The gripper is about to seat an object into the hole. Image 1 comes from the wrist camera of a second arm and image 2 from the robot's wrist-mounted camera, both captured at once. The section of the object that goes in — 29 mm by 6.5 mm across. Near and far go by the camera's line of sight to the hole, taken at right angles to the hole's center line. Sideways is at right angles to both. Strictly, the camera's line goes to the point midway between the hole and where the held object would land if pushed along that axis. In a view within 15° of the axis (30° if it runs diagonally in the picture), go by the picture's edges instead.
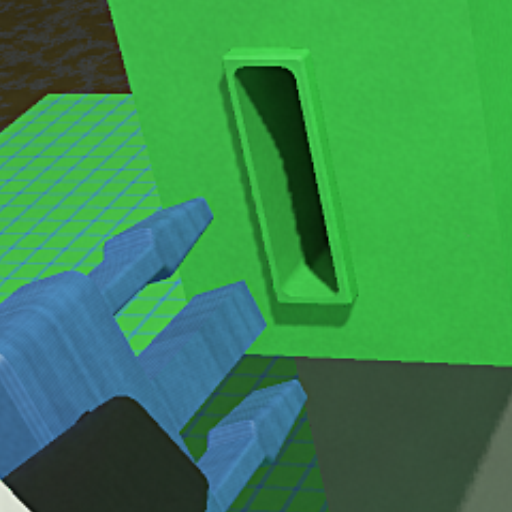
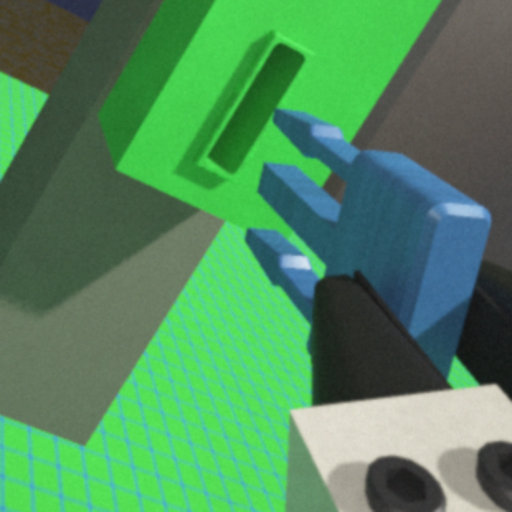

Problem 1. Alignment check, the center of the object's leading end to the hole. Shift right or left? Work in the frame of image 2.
right
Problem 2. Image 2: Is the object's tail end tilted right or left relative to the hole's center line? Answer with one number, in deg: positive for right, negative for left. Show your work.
Leading end at (275, 177)
30 mm back along its center line: (372, 271)
If it were straight, that would be at (355, 283)
The difference has a component of 19.8 px right
At about 7.06 px/mm, that's 19.8 / 7.06 = 2.8 mm
Its tail end leans asin(2.8 / 30) = 5° that way, so its leading end points left
Answer: 5
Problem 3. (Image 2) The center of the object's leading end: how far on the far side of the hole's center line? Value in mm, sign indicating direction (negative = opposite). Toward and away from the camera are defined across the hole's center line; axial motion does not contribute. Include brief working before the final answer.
Image 2: leading end at (275, 177), hole at (255, 110)
Image 1: leading end at (232, 308), hole at (287, 186)
Let g be the gap along the axis, d the offset away from image 2's camera, and s the offset to the right in image 2
s ≈ -5.3 mm
In image 2 it looks 11.3 mm out along the axis: 0.51 g + 0.86 d + 0.03 s = 11.3
In image 1 it looks 14.2 mm out along the axis: 0.59 g - 0.33 d - 0.74 s = 14.2
Solving: g = 18.7 mm, d = 2.2 mm
Answer: 2.2
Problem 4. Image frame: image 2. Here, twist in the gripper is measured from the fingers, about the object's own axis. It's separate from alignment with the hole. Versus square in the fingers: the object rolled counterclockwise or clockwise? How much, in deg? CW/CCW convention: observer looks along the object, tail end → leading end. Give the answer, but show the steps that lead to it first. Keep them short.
Across its leading end, its midline runs from (259, 243) to (291, 110)
Square in the fingers, that would run from (274, 242) to (276, 109)
So it's rolled about 13° clockwise
Answer: clockwise, 13 degrees
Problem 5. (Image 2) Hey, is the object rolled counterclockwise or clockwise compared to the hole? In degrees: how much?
counterclockwise, 18 degrees
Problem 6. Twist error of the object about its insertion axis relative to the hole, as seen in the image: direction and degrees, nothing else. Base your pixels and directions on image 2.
counterclockwise 18°
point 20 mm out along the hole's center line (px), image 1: (217, 268)
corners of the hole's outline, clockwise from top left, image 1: (230, 66), (293, 66), (340, 298), (282, 296)
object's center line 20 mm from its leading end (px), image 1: (156, 394)
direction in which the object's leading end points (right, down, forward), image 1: [0.20, -0.46, 0.86]
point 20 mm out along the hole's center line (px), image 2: (294, 154)
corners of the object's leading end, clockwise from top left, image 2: (274, 107), (306, 112), (275, 244), (243, 242)
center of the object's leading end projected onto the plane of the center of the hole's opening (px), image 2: (241, 132)
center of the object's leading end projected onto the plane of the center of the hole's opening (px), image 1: (296, 229)
